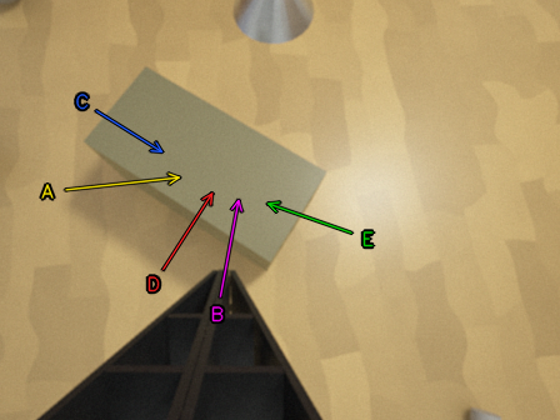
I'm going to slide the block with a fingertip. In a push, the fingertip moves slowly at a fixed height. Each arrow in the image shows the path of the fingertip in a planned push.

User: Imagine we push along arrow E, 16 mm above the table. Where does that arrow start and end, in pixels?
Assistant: From [351, 232] to [268, 203]

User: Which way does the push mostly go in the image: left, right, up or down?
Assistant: left

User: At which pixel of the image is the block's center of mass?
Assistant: [210, 176]

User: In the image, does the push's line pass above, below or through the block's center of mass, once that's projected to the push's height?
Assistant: Through it

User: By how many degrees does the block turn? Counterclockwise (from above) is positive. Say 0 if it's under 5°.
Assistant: 0
